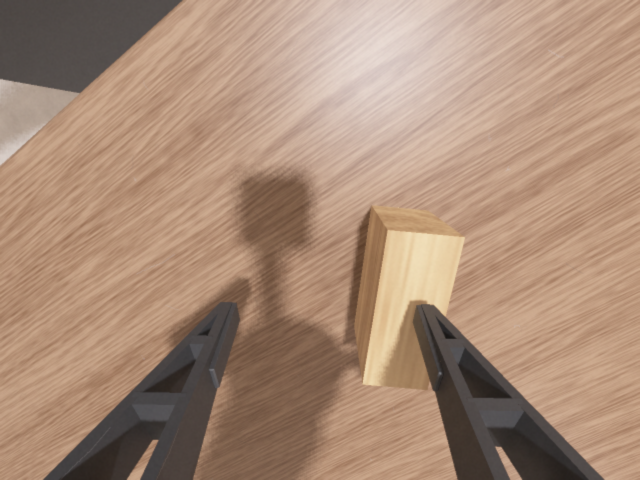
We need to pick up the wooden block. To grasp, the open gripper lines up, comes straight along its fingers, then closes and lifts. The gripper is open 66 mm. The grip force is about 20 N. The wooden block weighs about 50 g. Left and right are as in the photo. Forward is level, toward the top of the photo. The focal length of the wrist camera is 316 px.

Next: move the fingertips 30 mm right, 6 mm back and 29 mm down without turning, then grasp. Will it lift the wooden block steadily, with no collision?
Yes.

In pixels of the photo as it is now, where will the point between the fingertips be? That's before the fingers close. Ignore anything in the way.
(389, 291)

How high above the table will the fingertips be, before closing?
20 mm
